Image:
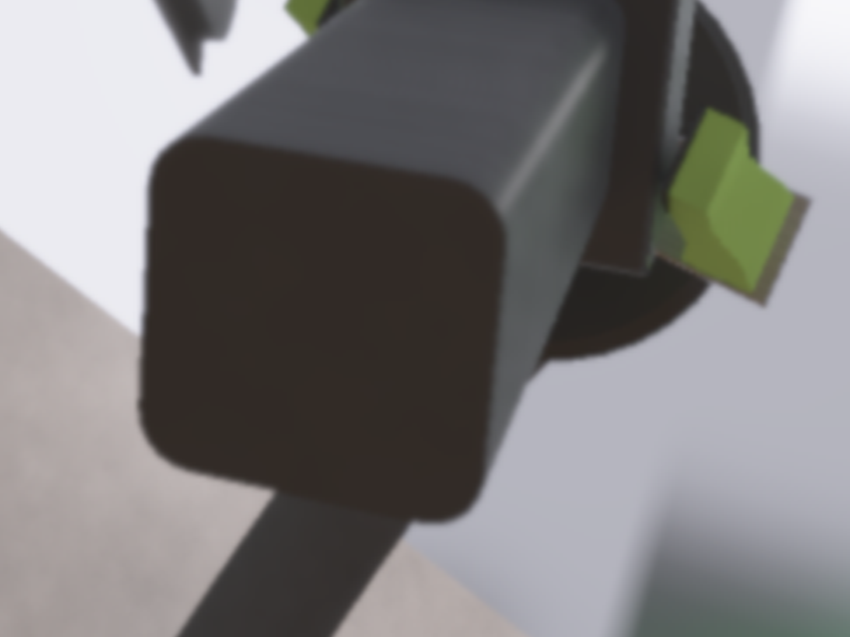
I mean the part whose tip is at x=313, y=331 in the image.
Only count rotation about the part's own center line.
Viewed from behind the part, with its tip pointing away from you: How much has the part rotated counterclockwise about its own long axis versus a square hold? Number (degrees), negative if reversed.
-15
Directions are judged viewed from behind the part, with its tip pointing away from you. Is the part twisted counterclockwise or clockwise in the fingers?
clockwise
